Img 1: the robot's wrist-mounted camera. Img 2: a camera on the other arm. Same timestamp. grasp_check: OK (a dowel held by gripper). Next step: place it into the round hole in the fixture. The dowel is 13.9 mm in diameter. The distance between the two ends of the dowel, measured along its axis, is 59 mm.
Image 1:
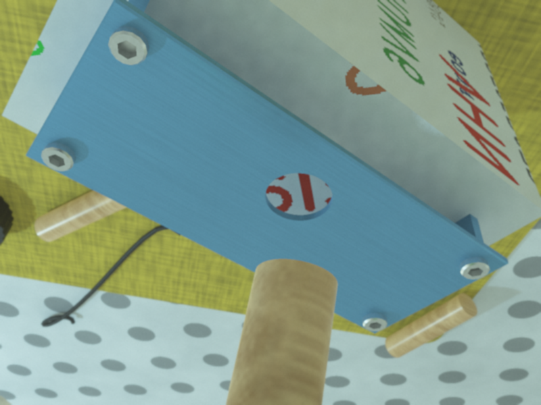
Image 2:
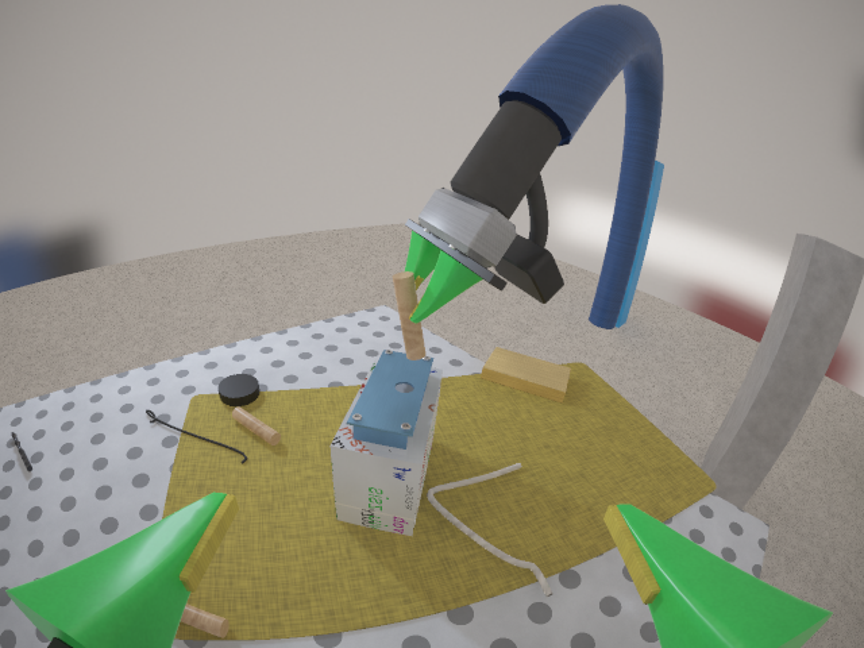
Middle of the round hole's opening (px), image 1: [298, 197]
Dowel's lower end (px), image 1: [296, 278]
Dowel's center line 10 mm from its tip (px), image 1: [286, 336]
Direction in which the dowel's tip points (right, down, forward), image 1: [0.19, -0.83, 0.53]
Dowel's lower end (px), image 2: [416, 355]
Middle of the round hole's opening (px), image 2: [404, 387]
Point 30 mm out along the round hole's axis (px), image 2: [407, 351]
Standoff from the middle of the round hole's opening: 26 mm
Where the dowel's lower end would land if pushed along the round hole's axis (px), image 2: [413, 385]
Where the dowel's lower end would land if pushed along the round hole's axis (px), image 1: [301, 173]
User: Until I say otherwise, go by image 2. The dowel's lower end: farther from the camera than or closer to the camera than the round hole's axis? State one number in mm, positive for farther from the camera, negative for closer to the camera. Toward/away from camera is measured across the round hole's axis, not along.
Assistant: 3
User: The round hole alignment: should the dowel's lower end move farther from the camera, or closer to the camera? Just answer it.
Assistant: Closer
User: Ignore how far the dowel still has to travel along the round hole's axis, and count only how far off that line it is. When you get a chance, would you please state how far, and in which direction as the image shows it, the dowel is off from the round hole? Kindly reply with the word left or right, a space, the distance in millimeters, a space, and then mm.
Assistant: right 6 mm
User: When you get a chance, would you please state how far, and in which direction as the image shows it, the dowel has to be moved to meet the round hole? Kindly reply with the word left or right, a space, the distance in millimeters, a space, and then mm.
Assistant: left 6 mm
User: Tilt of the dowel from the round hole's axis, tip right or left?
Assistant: Right
